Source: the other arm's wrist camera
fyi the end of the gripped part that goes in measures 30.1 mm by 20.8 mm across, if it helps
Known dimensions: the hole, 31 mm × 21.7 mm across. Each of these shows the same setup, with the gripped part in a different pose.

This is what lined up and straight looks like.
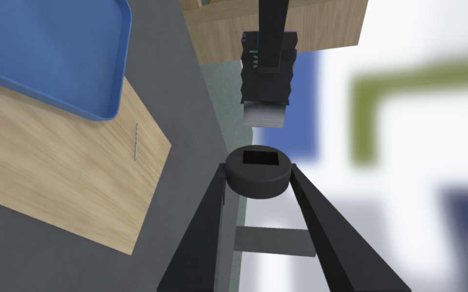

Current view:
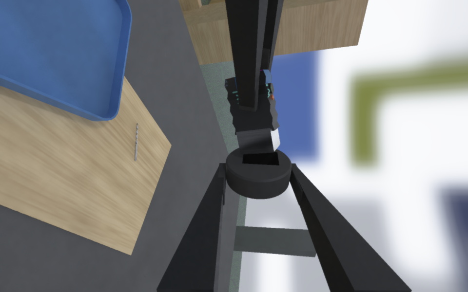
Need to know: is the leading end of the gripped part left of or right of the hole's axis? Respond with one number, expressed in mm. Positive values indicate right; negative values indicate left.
0
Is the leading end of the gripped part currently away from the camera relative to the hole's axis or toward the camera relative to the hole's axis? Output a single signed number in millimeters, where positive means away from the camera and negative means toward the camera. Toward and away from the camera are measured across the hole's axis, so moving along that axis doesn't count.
3
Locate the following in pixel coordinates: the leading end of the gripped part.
(260, 149)
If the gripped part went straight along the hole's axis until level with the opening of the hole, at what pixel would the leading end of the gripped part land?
(260, 155)
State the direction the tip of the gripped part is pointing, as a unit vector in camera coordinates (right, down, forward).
[0.20, 0.95, 0.23]

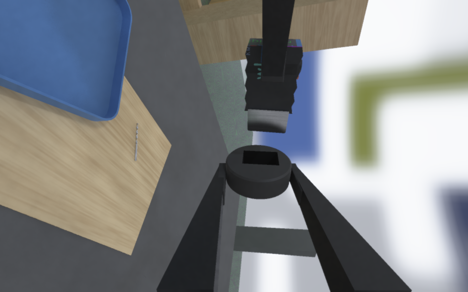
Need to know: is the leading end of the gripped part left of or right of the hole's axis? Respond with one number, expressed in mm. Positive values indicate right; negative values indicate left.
3
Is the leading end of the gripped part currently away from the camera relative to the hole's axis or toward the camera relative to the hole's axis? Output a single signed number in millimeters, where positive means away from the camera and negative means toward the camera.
6
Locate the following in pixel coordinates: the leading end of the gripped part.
(266, 124)
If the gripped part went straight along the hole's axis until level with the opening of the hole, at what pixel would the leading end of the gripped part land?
(264, 154)
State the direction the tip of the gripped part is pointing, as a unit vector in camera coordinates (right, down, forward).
[0.02, 0.75, 0.66]

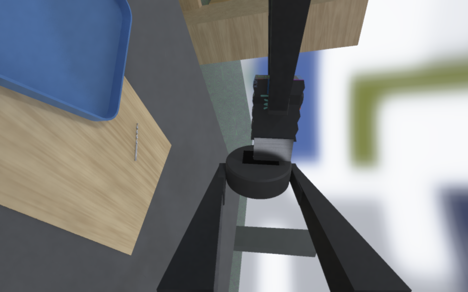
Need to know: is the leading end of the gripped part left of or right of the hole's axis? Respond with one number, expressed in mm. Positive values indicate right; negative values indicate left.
9
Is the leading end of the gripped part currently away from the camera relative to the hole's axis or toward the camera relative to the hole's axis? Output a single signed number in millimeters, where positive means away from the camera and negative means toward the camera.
-1
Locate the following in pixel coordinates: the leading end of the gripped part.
(271, 154)
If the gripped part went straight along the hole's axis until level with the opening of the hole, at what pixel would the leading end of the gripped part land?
(270, 159)
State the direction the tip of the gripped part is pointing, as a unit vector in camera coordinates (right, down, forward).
[0.00, 0.88, 0.47]

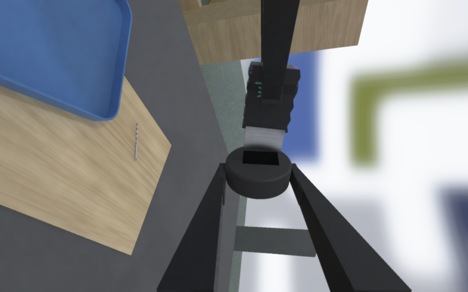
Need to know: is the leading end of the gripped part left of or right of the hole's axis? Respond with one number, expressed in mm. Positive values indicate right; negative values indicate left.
0
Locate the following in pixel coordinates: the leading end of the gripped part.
(261, 144)
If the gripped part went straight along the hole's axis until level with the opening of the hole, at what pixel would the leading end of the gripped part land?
(260, 157)
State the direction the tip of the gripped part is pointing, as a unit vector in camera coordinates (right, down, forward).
[-0.08, 0.86, 0.50]

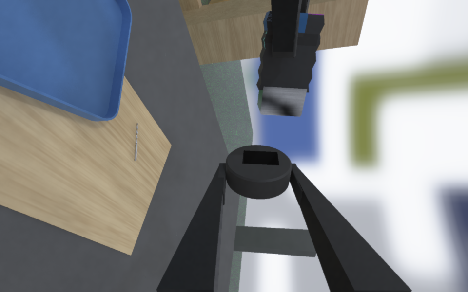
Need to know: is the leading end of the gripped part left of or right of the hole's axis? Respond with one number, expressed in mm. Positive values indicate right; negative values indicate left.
11
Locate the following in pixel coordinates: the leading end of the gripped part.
(277, 111)
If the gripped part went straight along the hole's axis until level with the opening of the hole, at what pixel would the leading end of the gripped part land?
(273, 158)
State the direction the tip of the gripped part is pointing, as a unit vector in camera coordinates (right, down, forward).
[-0.06, 0.88, 0.47]
